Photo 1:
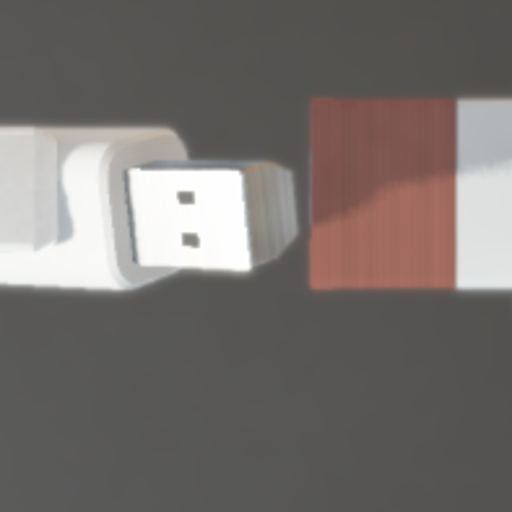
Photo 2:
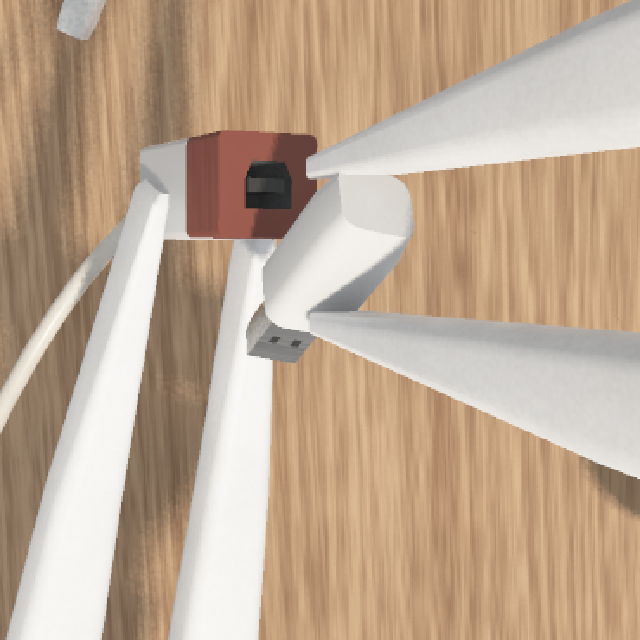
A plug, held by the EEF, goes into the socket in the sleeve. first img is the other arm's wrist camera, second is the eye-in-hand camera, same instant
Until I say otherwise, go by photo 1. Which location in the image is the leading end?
(272, 211)
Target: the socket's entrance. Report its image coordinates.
(310, 193)
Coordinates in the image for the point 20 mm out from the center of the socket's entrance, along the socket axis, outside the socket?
(94, 193)
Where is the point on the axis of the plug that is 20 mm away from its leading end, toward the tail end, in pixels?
(77, 206)
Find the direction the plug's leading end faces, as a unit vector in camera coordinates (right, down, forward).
[0.89, 0.02, -0.46]
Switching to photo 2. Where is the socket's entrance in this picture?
(268, 184)
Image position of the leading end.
(269, 340)
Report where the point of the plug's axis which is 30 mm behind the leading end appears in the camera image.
(353, 231)
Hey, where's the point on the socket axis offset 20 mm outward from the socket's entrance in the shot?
(330, 178)
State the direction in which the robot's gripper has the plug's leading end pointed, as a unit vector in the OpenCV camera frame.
[-0.39, 0.54, 0.75]
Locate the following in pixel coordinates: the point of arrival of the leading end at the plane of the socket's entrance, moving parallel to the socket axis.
(259, 338)
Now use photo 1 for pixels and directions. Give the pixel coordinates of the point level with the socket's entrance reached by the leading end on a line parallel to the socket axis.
(313, 211)
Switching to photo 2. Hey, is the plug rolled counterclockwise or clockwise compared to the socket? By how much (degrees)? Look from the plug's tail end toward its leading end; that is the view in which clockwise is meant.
clockwise, 12°
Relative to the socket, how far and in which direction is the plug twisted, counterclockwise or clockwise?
It's twisted 12° clockwise.
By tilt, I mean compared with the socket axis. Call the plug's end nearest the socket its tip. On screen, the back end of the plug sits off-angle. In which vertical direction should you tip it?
Down
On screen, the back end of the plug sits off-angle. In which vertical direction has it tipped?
Up
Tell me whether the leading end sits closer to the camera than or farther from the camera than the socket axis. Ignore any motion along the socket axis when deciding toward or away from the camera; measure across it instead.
closer
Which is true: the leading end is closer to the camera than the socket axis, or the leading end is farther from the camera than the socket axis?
closer
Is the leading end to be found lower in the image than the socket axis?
yes
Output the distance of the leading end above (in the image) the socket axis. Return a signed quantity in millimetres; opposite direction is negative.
-24.3
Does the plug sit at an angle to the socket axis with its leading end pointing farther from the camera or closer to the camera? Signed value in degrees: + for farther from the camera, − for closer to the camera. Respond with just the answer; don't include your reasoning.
-1
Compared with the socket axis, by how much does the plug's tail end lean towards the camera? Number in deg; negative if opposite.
-1
